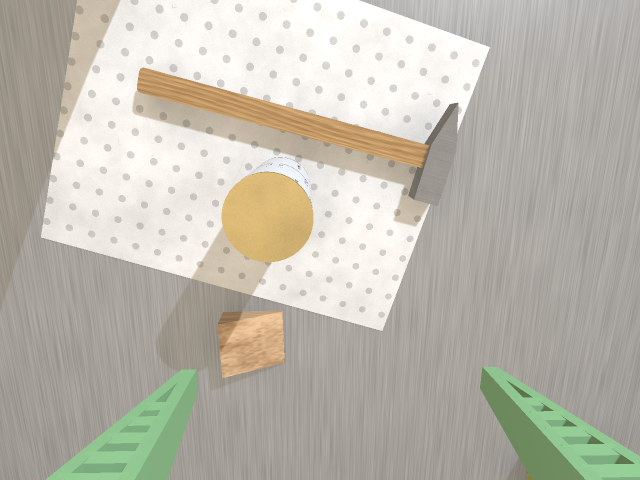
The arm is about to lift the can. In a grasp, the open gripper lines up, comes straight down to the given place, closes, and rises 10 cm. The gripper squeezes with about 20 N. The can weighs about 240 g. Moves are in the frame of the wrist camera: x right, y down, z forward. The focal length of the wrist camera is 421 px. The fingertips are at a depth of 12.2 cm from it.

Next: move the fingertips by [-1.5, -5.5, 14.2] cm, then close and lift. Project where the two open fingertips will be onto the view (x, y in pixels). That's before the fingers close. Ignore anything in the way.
[239, 215] and [370, 215]

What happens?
A finger hits the can on the way in.
